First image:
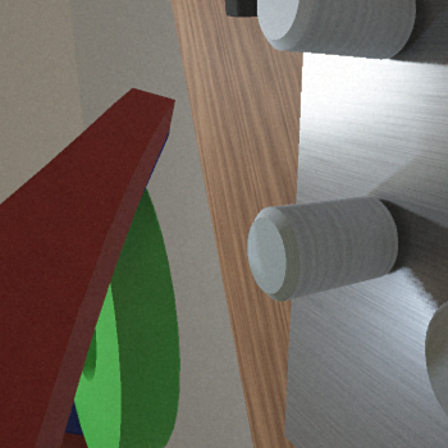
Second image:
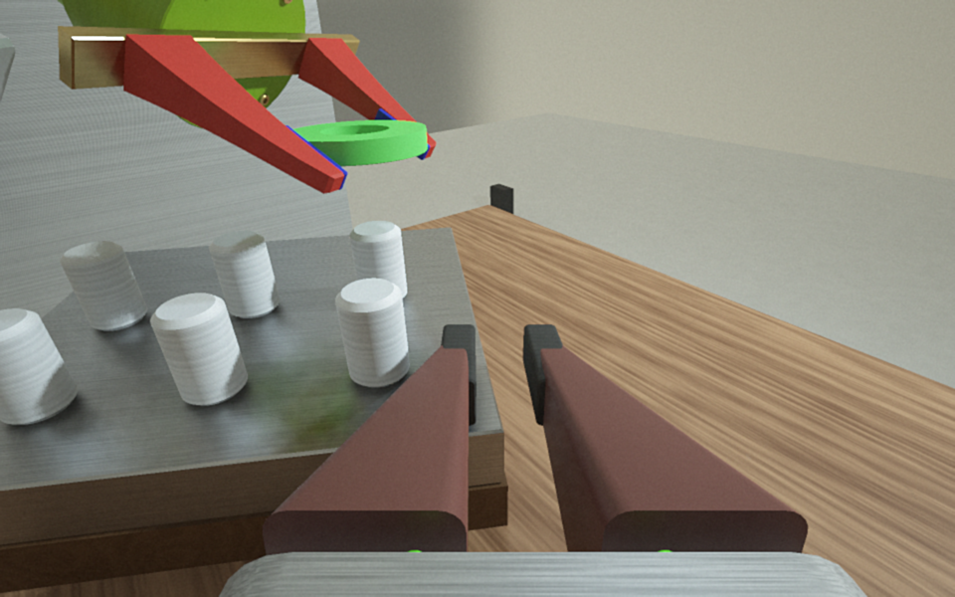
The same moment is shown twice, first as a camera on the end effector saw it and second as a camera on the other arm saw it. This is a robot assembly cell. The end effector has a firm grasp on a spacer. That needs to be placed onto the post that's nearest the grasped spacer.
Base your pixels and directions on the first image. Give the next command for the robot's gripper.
Tilt the spacer's tail end 2 deg toward the top of the picture, pivoting on its leading end. Shift the spacer 2.1 mm toward the top of the picture. Then guide it straight on.
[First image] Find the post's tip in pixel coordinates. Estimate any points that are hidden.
(265, 255)
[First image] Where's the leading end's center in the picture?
(127, 292)
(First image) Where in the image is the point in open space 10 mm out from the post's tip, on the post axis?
(222, 263)
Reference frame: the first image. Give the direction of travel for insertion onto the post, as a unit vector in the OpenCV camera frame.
[0.80, -0.03, 0.59]
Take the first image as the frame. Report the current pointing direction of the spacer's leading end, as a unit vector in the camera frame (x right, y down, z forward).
[0.81, -0.07, 0.58]
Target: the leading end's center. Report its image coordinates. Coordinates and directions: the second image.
(358, 152)
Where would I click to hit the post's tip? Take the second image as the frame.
(374, 227)
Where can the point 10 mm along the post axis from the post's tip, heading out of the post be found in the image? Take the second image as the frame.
(371, 203)
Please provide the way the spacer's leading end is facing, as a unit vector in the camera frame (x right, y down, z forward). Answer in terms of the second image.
[0.03, 0.89, 0.46]
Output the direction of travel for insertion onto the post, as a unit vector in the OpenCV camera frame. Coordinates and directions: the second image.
[0.03, 0.86, 0.50]
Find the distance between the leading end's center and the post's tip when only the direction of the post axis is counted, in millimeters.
29.2 mm
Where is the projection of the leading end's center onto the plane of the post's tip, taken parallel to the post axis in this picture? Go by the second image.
(368, 227)
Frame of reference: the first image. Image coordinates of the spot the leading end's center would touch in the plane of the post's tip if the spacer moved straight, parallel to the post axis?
(270, 264)
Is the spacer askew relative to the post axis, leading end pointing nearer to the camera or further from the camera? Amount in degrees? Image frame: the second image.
Nearer, 3 deg
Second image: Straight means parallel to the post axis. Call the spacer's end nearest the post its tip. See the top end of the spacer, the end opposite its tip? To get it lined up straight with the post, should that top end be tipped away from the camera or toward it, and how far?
Toward the camera, 3 degrees.
